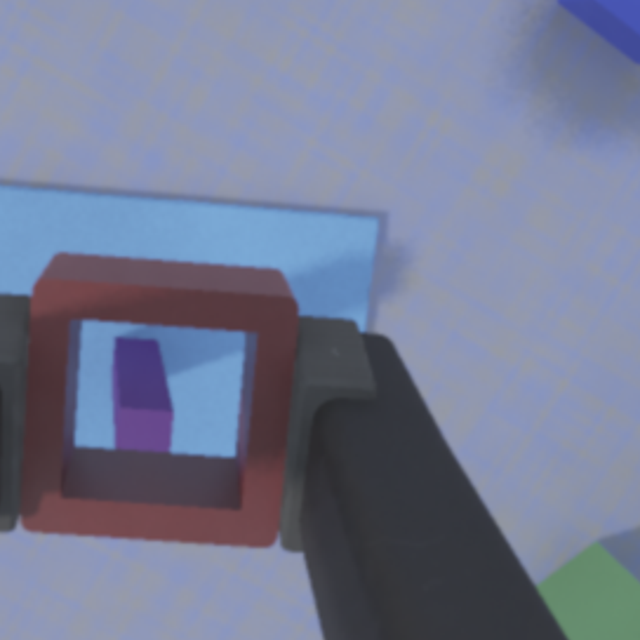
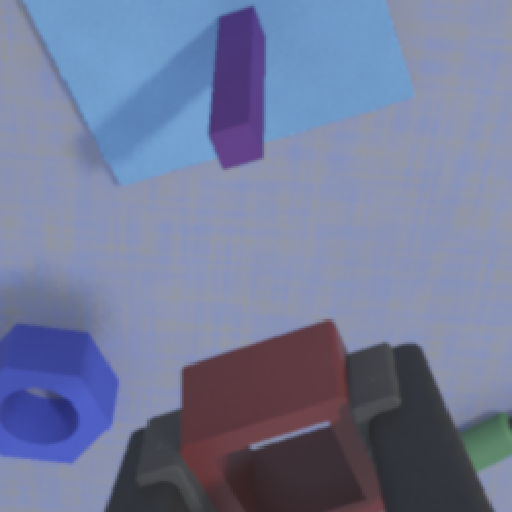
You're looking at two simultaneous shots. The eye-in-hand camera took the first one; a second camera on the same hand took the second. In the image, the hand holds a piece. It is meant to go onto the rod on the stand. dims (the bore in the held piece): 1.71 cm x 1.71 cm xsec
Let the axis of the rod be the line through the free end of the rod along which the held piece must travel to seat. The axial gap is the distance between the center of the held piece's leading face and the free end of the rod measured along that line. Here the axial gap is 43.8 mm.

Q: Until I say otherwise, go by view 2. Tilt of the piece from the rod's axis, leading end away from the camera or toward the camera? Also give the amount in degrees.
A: away, 1°
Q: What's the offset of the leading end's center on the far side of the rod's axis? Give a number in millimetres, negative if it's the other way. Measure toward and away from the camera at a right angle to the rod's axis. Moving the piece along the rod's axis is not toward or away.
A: 18
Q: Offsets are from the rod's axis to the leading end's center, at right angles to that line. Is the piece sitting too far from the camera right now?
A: Yes
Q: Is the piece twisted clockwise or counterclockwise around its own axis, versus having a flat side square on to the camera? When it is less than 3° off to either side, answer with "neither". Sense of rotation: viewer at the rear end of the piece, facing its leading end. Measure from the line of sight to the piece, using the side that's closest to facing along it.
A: counterclockwise
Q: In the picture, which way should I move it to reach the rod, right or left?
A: left
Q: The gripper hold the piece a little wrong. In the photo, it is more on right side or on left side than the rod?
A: Right side
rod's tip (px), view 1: [144, 436]
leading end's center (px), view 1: [160, 373]
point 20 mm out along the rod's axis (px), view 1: [150, 481]
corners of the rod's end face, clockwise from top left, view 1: [119, 407], [174, 411], [169, 463], [115, 460]
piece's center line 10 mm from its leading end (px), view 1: [158, 397]
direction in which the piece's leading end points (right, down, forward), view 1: [-0.01, -0.22, 0.98]
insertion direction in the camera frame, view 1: [-0.08, -0.22, 0.97]
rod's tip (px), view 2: [235, 146]
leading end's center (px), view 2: [283, 397]
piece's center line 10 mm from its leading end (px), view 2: [287, 443]
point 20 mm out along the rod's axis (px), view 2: [232, 212]
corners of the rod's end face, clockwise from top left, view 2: [207, 135], [248, 122], [264, 158], [223, 170]
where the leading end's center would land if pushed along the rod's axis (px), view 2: [282, 230]
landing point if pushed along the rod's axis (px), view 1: [144, 298]
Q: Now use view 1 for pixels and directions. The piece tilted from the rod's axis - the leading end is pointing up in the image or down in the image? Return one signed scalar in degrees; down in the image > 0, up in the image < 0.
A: 0
